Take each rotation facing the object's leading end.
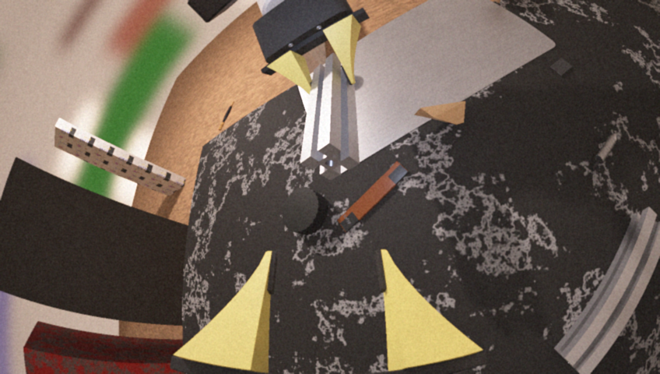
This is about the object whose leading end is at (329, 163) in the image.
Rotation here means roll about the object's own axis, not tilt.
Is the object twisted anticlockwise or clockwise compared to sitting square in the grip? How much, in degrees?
Anticlockwise, 14.2°
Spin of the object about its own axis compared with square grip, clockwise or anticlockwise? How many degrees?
Anticlockwise, 14.2°
